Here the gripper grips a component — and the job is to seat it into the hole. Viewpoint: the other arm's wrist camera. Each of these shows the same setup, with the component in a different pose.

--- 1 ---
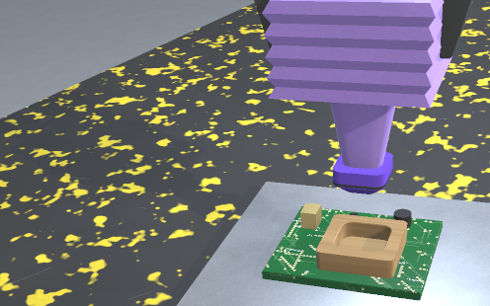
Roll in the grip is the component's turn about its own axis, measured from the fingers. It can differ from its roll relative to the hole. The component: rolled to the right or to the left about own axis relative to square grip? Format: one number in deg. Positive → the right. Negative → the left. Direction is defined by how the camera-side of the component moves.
0
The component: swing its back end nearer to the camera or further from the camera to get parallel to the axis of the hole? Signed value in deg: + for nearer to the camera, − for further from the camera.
0
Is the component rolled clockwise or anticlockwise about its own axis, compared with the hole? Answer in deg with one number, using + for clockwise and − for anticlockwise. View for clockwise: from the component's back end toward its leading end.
0
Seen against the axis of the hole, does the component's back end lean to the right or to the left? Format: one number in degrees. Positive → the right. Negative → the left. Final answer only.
0
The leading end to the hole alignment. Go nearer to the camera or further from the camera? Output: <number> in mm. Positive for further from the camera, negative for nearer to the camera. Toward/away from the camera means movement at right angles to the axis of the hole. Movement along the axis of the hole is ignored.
0.0
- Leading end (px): (362, 186)
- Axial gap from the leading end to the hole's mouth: 19.2 mm

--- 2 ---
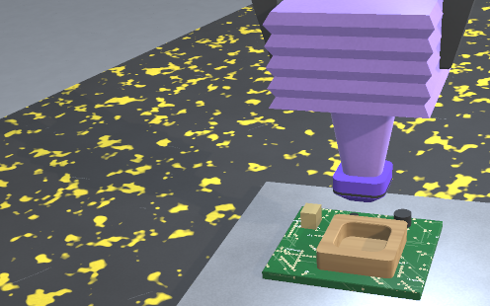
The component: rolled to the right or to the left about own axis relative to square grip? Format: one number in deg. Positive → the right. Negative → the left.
0
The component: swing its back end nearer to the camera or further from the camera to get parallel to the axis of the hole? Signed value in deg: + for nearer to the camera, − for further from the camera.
0
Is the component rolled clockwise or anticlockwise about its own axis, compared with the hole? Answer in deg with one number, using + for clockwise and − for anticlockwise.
0
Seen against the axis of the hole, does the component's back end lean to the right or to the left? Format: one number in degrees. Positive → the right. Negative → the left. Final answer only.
0
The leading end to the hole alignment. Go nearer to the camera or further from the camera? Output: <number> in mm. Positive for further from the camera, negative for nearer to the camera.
0.1
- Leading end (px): (362, 195)
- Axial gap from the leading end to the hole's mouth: 16.2 mm

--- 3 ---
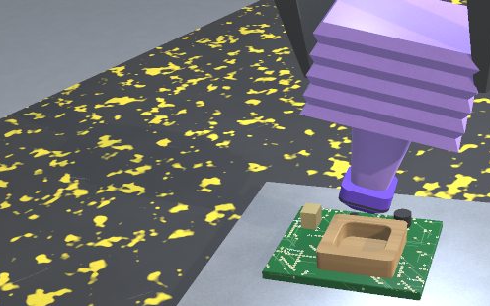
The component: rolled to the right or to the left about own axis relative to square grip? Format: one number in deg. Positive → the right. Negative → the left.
29
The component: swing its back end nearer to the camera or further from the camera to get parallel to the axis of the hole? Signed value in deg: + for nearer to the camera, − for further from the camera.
-3
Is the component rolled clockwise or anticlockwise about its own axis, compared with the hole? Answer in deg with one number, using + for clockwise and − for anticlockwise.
-3
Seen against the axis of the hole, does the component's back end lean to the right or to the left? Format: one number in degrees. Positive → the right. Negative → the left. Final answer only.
11
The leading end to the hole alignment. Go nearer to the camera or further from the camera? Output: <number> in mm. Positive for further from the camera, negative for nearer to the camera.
-2.3
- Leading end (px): (364, 204)
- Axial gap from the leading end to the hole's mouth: 11.1 mm

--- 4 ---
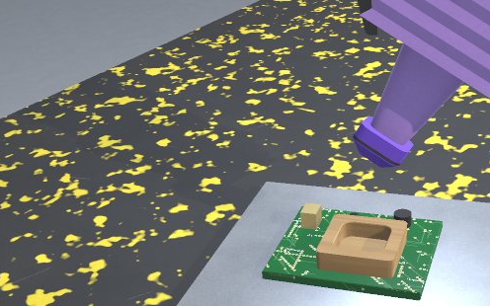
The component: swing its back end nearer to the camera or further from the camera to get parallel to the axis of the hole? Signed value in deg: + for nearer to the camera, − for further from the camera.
7
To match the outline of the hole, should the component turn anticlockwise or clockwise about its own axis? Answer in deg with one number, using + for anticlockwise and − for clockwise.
3
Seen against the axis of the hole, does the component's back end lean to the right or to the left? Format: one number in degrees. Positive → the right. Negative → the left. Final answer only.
31
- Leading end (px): (372, 157)
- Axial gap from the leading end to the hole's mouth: 29.7 mm
